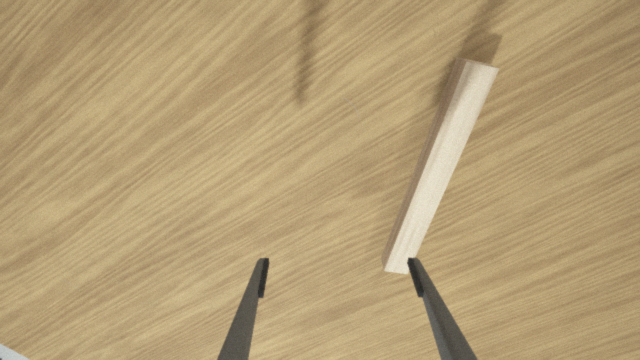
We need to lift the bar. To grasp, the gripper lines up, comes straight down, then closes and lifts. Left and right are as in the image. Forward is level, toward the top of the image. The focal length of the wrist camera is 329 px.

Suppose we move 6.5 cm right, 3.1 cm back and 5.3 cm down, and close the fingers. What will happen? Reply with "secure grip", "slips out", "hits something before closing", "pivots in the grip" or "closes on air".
secure grip

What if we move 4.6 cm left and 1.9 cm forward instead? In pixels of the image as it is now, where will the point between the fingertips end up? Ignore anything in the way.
(241, 229)

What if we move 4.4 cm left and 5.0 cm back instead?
(259, 325)

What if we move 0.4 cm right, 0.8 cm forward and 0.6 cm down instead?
(345, 239)
